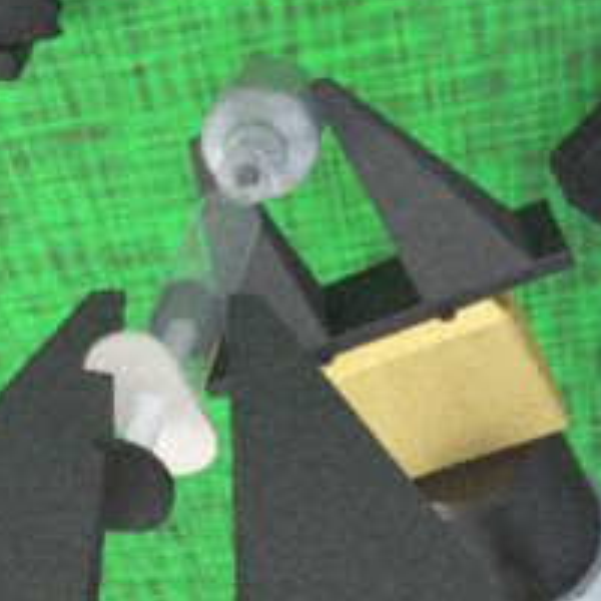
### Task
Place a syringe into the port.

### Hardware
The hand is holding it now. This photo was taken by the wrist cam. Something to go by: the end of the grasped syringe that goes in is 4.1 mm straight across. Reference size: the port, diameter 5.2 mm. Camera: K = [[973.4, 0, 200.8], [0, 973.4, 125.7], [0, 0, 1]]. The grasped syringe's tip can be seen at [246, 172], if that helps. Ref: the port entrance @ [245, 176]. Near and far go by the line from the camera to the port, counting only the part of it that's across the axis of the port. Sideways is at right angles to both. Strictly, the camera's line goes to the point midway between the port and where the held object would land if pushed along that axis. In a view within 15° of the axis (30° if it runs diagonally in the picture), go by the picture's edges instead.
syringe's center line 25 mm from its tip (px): [220, 236]
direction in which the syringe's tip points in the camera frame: [0.22, -0.41, 0.88]
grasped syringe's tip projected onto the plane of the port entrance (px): [247, 169]
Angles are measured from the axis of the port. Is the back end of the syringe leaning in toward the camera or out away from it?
away
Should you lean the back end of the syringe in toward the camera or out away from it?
toward
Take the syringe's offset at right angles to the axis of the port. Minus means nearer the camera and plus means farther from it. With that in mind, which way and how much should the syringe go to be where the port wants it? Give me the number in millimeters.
+1.4 mm
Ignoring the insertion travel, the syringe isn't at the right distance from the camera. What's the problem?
It's too close to the camera.
